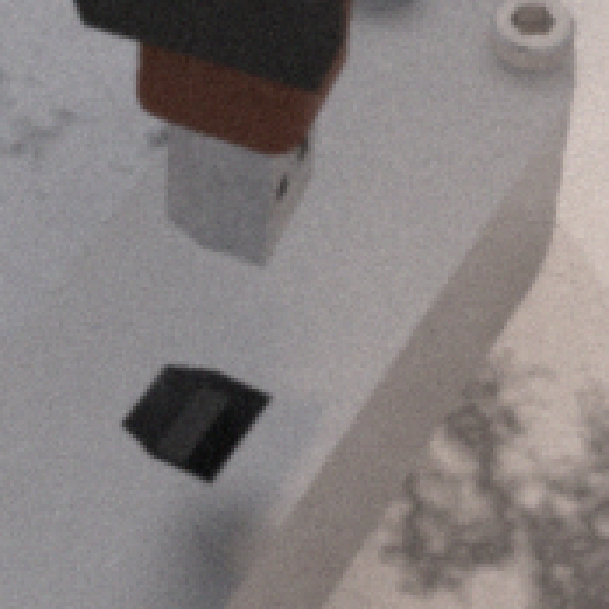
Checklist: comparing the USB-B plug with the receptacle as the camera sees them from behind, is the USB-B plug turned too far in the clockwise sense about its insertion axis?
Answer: No
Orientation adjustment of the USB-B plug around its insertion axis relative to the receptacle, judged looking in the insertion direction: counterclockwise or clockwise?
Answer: clockwise
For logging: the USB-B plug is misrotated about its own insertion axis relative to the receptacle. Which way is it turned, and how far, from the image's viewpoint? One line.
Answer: counterclockwise 7 degrees
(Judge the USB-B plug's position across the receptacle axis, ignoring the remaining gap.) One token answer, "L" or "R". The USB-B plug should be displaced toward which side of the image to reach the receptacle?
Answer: L
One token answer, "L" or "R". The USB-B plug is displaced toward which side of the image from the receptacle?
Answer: R
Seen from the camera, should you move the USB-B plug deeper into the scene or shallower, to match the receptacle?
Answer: Shallower
